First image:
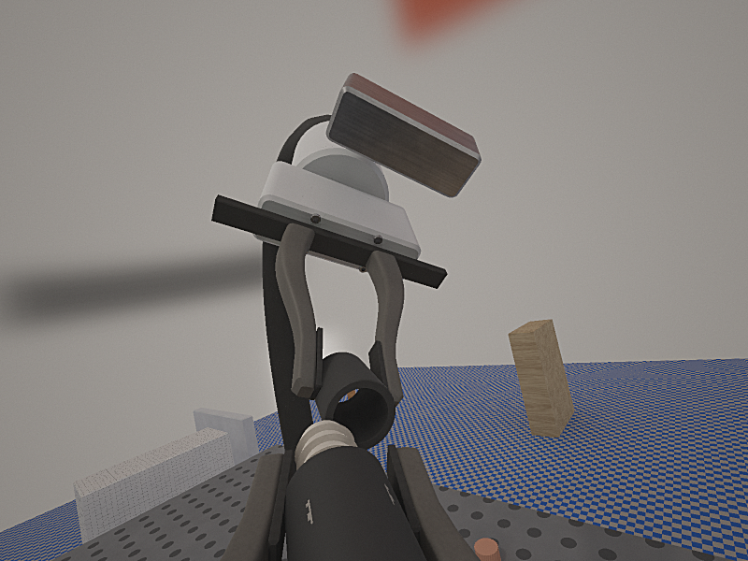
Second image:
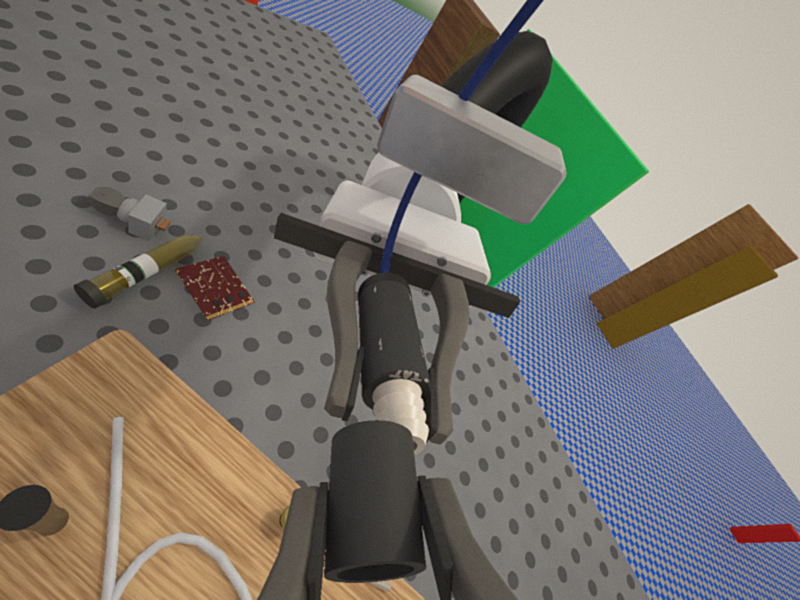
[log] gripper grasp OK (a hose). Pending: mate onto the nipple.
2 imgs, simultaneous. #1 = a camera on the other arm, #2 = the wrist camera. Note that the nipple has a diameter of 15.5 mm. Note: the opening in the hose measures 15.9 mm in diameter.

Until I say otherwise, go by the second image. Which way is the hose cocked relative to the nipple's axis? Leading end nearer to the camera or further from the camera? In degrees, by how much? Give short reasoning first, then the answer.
If it were straight, the hose would be seen about 60° from end-on
It's seen about 65° from end-on
Its back end leans 65 - 60 = 5° further from the camera, so its leading end points nearer to the camera
Final answer: Nearer, 5°
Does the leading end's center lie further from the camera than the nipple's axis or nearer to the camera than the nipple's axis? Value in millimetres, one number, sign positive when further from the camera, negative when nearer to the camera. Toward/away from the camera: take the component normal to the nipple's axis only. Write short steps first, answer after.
The second image: leading end at (372, 439), nipple at (403, 447)
The first image: leading end at (361, 416), nipple at (323, 441)
Let g be the gap along the axis, d the offset away from the second image's camera, and s the offset to the right in the second image
s ≈ -8.1 mm
In the second image it looks -3.0 mm out along the axis: 0.88 g + 0.48 d + 0.02 s = -3.0
In the first image it looks 2.6 mm out along the axis: 0.59 g - 0.65 d + 0.47 s = 2.6
Solving: g = 1.4 mm, d = -8.6 mm
Final answer: -8.6
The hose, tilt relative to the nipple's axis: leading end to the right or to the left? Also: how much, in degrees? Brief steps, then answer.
Leading end at (372, 439)
20 mm back along its center line: (374, 528)
If it were straight, that would be at (377, 525)
The difference has a component of 3.2 px to the left
At about 4.65 px/mm, that's 3.2 / 4.65 = 0.7 mm
Its back end leans asin(0.7 / 20) = 2° that way, so its leading end points to the right
Final answer: Right, 2°
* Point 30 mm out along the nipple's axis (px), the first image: (309, 388)
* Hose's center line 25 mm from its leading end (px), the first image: (341, 383)
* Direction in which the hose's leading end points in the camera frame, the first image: [0.31, 0.07, -0.95]
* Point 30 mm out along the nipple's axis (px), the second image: (420, 579)
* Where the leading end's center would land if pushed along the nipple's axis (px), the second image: (372, 434)
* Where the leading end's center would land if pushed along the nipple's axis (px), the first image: (362, 418)
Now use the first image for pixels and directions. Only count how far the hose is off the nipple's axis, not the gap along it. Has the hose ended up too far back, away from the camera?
No
